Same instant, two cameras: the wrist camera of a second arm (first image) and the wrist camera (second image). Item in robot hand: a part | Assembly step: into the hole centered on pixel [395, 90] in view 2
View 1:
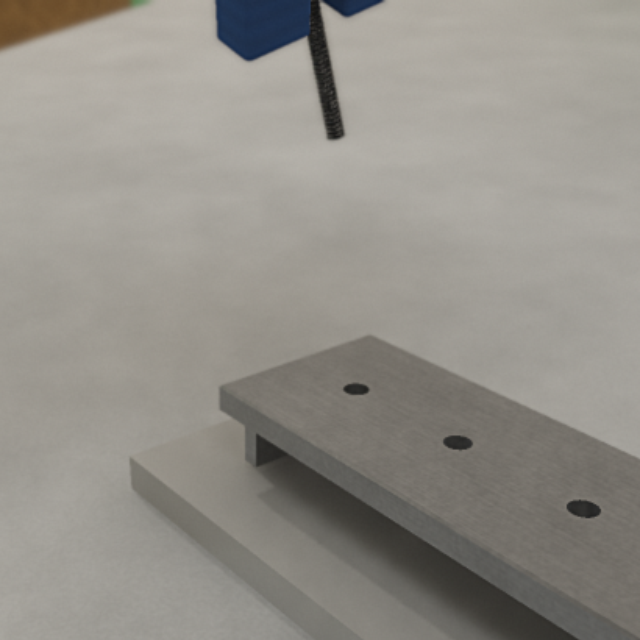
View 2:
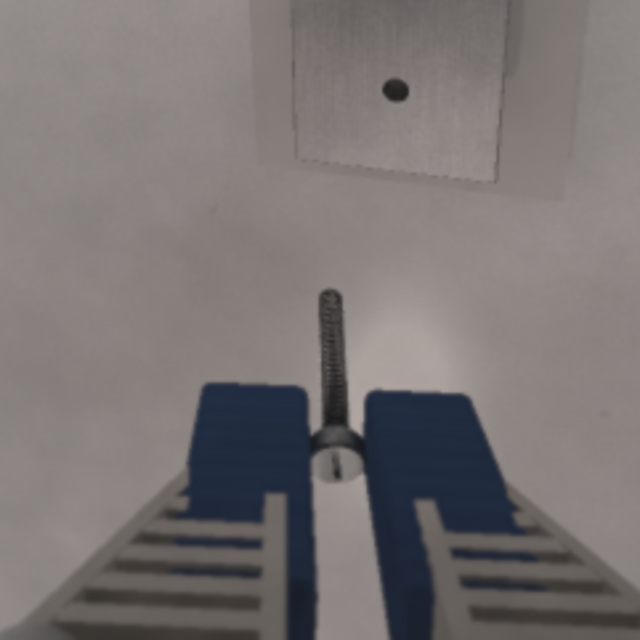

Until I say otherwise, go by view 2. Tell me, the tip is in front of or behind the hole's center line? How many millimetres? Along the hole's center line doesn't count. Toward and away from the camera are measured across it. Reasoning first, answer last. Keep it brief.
View 2: tip at (330, 297), hole at (395, 90)
View 1: tip at (336, 137), hole at (356, 389)
Let g be the gap along the axis, d the offset away from view 2's camera, and s the offset to the right in view 2
s ≈ 0.0 mm
In view 2 it looks 26.0 mm out along the axis: 0.48 g + 0.88 d = 26.0
In view 1 it looks 37.1 mm out along the axis: 0.89 g + 0.4 d - 0.21 s = 37.1
Solving: g = 37.6 mm, d = 9.0 mm
Answer: behind, 9.0 mm

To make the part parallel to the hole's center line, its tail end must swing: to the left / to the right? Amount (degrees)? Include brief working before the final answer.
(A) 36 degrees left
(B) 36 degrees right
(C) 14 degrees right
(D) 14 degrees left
Tip at (330, 297)
20 mm back along its center line: (335, 441)
If it were straight, that would be at (287, 431)
The difference has a component of 49.2 px to the right
At about 10.23 px/mm, that's 49.2 / 10.23 = 4.8 mm
Its tail end leans asin(4.8 / 20) = 14° that way, so its tip points to the left
Answer: D

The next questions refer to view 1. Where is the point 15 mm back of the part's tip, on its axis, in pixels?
(316, 36)

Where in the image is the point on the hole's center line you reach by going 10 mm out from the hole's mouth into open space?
(358, 330)

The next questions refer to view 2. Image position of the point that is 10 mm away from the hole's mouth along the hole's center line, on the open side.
(385, 122)

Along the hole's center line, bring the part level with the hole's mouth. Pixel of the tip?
(380, 138)

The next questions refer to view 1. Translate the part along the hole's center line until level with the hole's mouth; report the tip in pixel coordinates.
(330, 366)

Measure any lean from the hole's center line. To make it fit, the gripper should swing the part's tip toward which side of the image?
Left

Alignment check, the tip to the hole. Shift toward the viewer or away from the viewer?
toward

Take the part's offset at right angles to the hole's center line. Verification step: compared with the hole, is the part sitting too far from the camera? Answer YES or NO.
YES
